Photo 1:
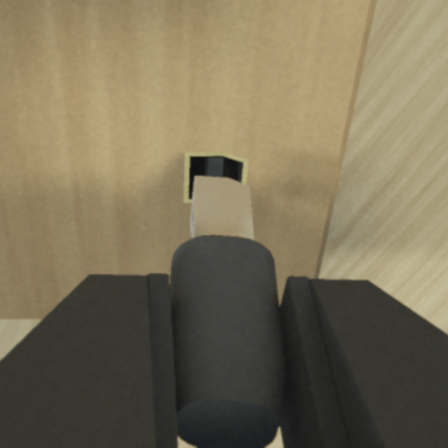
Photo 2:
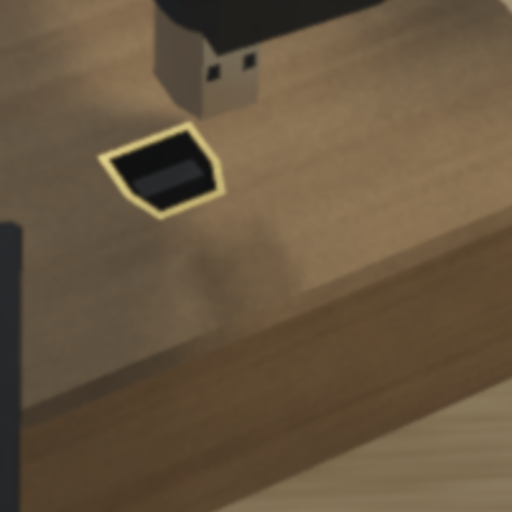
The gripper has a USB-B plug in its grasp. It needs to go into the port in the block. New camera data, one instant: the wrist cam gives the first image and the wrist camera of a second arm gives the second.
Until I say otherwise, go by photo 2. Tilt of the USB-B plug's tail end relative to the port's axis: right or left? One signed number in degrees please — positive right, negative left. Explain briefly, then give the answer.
Tip at (210, 88)
10 mm back along its center line: (213, 5)
If it were straight, that would be at (216, 8)
The difference has a component of 3.3 px left
At about 11.48 px/mm, that's 3.3 / 11.48 = 0.3 mm
Its tail end leans asin(0.3 / 10) = 2° that way, so its tip points right
Answer: -2
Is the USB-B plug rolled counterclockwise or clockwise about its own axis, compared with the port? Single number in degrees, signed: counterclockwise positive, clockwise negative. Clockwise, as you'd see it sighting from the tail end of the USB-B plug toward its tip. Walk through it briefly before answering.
Across its tip, its midline runs from (171, 101) to (250, 75)
Matched to the port, that would run from (172, 102) to (249, 73)
So it's rolled about 3° clockwise
Answer: -3
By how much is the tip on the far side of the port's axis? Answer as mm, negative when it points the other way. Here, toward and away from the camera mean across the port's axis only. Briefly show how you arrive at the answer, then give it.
Photo 2: tip at (210, 88), port at (168, 172)
Photo 1: tip at (219, 198), port at (215, 177)
Let g be the gap along the axis, d the offset away from photo 2's camera, and s the offset to the right in photo 2
s ≈ 3.4 mm
In photo 2 it looks 7.8 mm out along the axis: 0.66 g + 0.75 d - 0.01 s = 7.8
In photo 1 it looks 2.9 mm out along the axis: 0.67 g - 0.48 d - 0.58 s = 2.9
Solving: g = 9.0 mm, d = 2.5 mm
Answer: 2.5
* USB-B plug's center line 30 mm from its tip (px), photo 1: (225, 399)
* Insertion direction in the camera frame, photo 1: [0.04, -0.64, 0.77]
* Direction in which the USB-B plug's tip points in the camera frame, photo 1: [0.09, -0.63, 0.77]
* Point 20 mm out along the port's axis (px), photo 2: (176, 18)
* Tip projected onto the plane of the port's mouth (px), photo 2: (206, 155)
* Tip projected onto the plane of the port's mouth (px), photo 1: (214, 155)
